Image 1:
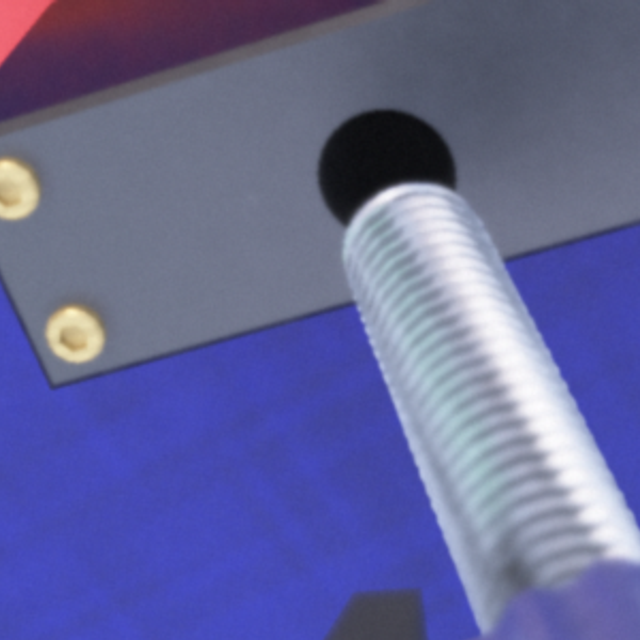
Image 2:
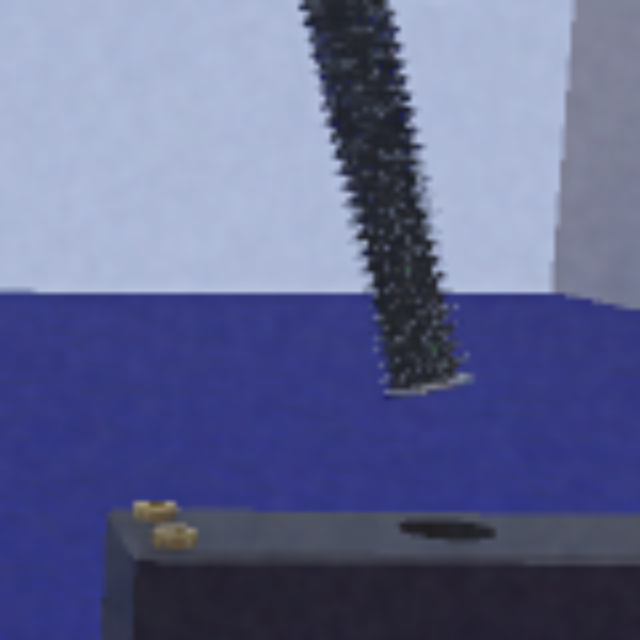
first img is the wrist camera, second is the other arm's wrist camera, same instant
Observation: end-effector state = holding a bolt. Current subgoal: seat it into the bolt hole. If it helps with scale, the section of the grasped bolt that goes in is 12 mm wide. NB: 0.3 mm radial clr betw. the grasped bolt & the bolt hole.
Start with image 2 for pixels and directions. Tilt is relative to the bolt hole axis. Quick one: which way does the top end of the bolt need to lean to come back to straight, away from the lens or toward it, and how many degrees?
Toward the lens, 6°
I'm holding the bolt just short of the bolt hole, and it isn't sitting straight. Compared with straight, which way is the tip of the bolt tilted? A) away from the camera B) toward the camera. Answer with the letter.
B
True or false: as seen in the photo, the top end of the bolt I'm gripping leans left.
True
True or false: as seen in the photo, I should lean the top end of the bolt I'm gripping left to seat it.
False
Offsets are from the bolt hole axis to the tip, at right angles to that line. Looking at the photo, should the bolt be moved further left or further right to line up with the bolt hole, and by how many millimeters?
Further right, 3.5 mm
